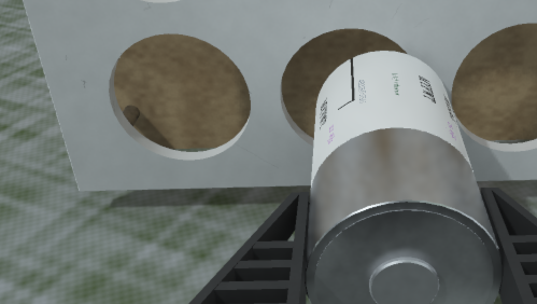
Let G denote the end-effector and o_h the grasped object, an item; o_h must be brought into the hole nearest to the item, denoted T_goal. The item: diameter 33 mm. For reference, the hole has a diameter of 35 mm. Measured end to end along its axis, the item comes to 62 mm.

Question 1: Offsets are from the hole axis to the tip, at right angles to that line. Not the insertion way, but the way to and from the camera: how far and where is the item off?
4.5 mm too far from the camera
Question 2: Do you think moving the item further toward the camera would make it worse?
No
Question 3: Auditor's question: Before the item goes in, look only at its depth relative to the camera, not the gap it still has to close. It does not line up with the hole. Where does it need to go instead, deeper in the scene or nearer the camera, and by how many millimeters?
Nearer the camera, 4.5 mm
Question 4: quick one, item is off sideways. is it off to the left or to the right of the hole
to the right
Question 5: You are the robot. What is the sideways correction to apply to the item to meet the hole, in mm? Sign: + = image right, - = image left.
-7.5 mm
